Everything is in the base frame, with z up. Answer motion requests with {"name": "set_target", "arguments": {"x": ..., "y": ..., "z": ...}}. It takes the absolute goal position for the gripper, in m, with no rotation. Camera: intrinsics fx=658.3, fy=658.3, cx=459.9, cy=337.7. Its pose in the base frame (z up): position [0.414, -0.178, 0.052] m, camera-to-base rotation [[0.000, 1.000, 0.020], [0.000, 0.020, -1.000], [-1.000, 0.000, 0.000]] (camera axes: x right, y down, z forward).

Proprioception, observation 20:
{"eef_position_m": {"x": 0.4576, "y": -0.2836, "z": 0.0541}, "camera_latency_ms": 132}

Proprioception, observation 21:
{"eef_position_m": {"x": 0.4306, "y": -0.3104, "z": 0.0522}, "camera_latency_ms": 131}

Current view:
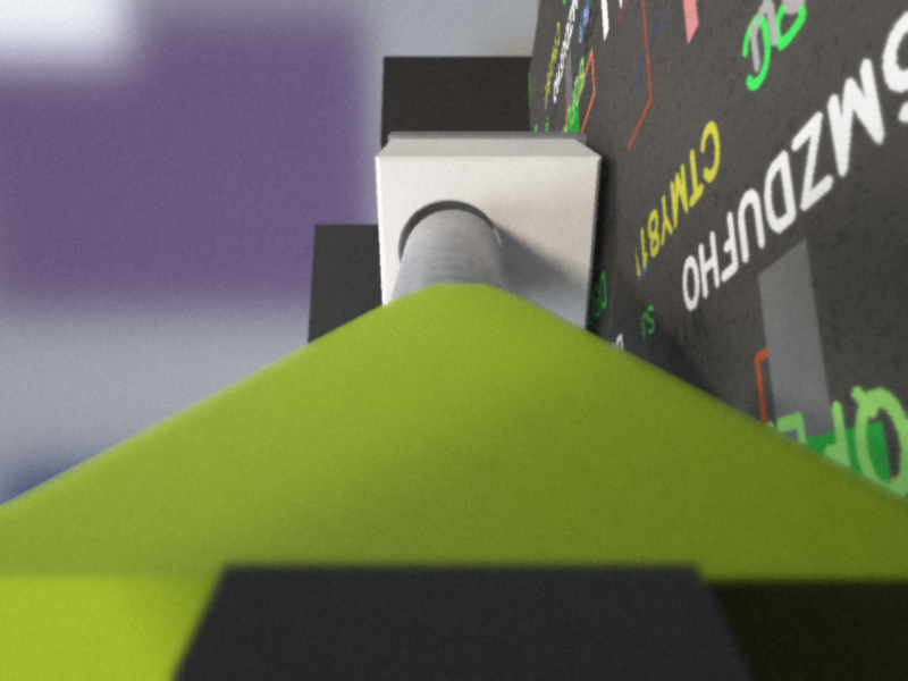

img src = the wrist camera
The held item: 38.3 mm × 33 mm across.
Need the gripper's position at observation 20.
{"x": 0.4576, "y": -0.2836, "z": 0.0541}
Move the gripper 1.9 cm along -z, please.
{"name": "set_target", "arguments": {"x": 0.4306, "y": -0.3104, "z": 0.0332}}
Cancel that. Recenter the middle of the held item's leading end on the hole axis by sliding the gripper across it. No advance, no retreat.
{"name": "set_target", "arguments": {"x": 0.4306, "y": -0.3104, "z": 0.0530}}
